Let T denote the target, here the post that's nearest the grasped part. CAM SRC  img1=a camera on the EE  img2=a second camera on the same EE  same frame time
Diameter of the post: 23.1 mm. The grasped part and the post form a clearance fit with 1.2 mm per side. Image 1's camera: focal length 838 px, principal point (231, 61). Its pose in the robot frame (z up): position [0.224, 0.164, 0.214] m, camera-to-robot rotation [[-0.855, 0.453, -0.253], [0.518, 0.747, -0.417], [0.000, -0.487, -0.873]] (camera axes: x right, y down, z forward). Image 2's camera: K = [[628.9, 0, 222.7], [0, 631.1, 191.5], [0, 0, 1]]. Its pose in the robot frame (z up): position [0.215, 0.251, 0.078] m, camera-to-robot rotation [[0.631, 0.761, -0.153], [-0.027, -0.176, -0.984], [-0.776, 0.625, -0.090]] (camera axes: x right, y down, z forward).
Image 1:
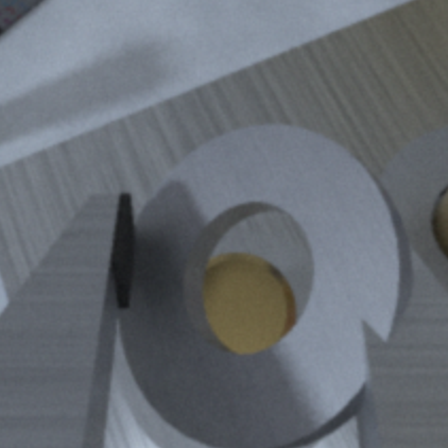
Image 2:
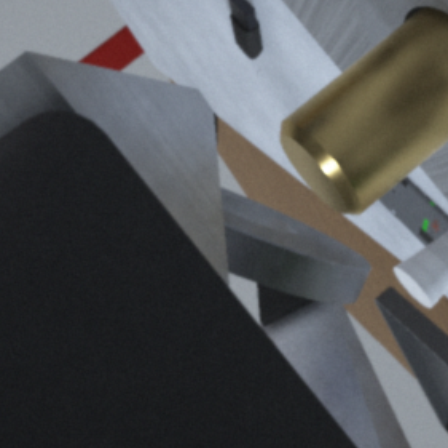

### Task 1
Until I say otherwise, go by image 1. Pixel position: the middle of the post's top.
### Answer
(236, 308)
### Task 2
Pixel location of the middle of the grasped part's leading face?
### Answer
(264, 282)
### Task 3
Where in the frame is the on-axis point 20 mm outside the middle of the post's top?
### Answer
(237, 281)
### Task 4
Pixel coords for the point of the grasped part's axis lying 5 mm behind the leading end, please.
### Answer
(250, 276)
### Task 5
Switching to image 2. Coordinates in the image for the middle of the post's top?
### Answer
(312, 174)
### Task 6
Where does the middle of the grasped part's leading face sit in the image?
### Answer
(234, 205)
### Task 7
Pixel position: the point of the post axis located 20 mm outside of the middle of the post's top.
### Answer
(230, 241)
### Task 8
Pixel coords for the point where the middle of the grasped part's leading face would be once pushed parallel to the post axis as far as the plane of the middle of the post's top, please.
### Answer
(297, 154)
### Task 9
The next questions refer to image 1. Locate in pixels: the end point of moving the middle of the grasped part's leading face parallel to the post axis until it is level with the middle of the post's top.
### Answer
(261, 303)
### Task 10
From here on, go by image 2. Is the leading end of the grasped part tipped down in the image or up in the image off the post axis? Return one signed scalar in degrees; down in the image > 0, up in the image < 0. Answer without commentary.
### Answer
-28
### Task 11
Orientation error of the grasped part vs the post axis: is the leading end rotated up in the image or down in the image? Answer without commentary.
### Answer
up
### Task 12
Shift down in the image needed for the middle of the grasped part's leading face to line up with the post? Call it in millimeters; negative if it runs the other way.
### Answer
5
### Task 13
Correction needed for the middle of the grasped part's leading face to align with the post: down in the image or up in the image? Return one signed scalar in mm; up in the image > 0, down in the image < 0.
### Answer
-5
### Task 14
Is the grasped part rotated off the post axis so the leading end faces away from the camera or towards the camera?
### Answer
towards
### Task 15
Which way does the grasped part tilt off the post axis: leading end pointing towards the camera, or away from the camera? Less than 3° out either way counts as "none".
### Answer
towards
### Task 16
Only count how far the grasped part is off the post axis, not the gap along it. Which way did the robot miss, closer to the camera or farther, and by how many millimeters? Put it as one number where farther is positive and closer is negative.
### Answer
-1 mm
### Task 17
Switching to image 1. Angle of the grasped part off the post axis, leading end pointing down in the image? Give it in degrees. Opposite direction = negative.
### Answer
-1
